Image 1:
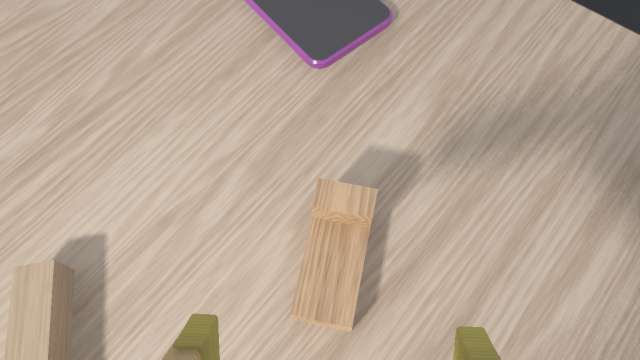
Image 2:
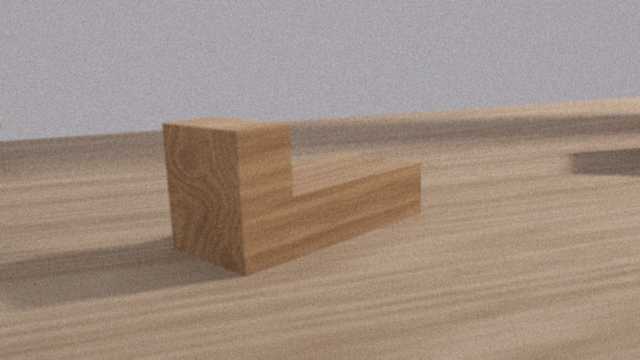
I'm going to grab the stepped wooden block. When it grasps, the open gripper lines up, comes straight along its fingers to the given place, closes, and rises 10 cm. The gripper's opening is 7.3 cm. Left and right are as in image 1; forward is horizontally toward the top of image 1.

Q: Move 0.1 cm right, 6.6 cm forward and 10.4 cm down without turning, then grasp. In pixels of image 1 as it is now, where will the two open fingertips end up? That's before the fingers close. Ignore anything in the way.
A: [271, 238] and [397, 243]

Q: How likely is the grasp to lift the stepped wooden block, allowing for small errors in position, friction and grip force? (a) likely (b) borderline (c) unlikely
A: a

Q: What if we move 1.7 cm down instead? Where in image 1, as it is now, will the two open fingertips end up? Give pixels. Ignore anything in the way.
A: [230, 345] and [441, 356]

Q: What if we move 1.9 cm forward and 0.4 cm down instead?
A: [227, 283] and [443, 292]

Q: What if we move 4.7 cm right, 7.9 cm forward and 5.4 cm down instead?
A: [354, 181] and [504, 186]
